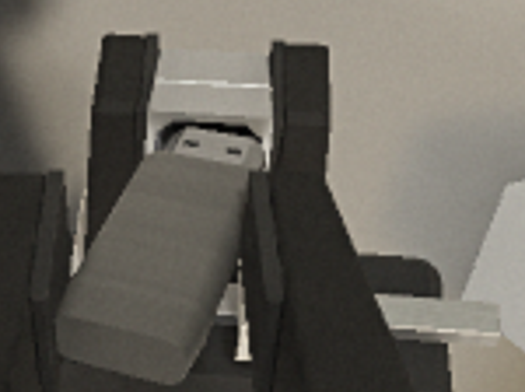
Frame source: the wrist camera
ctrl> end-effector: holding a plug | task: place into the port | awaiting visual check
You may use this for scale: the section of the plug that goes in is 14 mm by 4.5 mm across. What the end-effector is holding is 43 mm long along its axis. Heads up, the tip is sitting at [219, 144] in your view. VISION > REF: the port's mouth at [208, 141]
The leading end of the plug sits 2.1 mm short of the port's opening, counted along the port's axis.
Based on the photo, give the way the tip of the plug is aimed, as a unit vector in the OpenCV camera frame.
[0.35, -0.59, 0.73]

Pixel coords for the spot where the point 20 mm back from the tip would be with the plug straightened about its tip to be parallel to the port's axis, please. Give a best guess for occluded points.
[216, 220]

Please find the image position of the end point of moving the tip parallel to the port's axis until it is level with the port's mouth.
[219, 137]

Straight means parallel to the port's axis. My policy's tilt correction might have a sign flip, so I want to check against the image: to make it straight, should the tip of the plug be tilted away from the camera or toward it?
The tip should be tilted away from the camera.

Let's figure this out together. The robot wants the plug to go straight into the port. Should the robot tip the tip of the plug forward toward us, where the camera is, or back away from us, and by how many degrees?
Back away from us, 5 degrees.

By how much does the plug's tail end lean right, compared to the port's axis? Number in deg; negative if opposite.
-14
